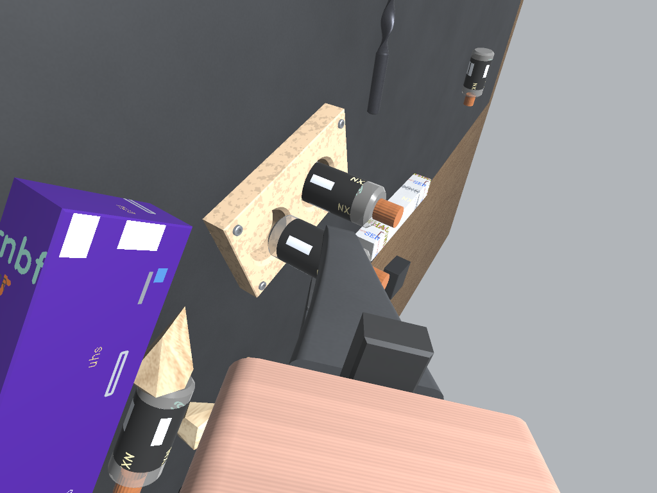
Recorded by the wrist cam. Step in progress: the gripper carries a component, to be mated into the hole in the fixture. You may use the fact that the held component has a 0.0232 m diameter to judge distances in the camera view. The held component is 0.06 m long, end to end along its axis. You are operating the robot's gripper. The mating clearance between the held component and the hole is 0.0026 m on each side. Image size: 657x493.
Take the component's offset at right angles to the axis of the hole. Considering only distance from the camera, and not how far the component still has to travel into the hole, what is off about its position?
It is too far from the camera
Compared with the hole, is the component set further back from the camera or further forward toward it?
Further back
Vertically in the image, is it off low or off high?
High
